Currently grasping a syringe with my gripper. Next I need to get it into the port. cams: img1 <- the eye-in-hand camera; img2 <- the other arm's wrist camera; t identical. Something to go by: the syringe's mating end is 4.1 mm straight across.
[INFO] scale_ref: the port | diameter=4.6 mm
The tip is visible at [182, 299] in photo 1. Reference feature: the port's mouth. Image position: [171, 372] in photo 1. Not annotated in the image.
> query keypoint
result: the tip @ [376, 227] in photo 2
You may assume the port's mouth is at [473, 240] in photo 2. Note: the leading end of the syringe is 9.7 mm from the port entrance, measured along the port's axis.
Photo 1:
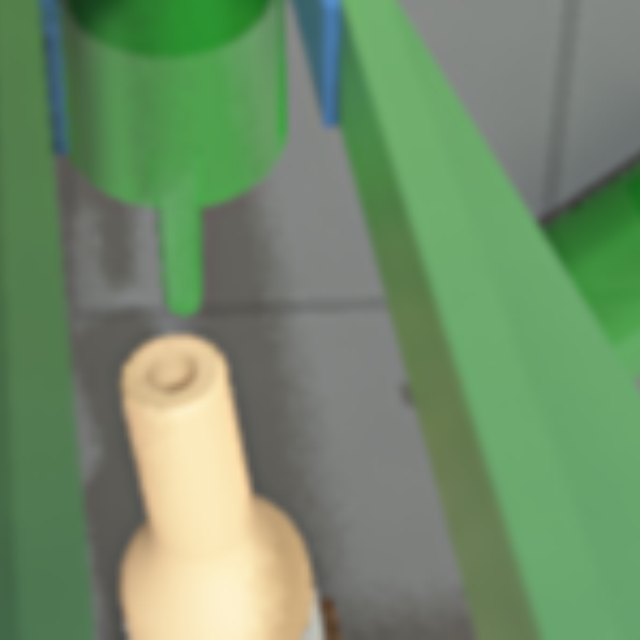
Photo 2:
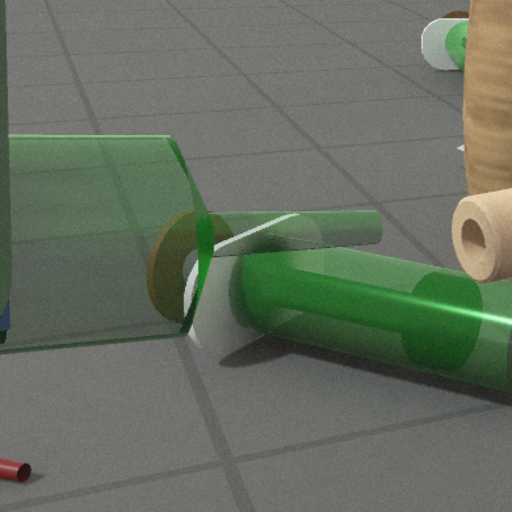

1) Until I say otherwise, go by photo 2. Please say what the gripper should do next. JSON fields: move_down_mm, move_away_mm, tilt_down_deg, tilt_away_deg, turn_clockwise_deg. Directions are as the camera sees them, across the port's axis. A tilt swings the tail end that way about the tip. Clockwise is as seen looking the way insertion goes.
{"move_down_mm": 3.3, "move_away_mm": -1.1, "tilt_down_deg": 8, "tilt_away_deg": -4, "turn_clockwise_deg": 0}
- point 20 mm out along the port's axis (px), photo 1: [132, 183]
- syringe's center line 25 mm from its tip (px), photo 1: [172, 63]
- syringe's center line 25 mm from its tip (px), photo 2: [95, 240]
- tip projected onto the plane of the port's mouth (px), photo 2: [461, 210]
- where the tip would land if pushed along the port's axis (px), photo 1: [201, 389]
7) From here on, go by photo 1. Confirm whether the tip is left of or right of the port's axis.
right
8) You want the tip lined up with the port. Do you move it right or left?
left
